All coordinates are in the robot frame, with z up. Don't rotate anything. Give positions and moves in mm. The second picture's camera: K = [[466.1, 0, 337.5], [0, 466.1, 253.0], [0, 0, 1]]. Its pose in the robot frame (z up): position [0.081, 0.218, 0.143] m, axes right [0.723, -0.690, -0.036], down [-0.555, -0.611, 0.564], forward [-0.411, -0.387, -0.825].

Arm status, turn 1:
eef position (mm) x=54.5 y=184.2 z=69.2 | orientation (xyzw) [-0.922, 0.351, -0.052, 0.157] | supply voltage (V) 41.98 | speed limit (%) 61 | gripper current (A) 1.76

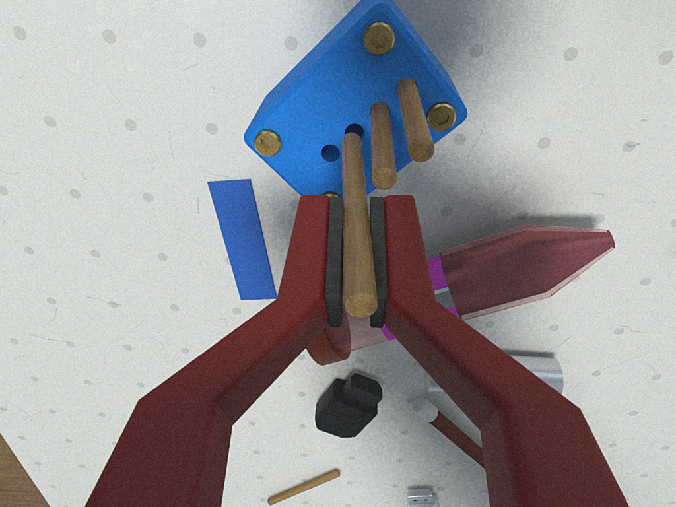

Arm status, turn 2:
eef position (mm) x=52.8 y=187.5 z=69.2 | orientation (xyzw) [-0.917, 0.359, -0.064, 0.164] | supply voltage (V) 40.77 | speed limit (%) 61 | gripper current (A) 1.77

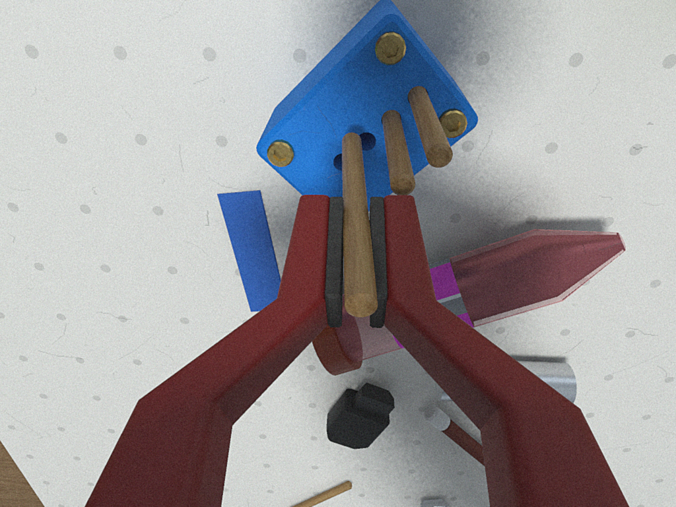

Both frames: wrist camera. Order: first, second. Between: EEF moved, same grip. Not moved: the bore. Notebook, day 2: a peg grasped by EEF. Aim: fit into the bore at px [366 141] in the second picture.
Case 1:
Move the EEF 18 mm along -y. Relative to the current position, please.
x=0.0 y=-18.0 z=0.0
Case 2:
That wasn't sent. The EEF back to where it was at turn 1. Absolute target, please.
x=54.5 y=184.2 z=69.2
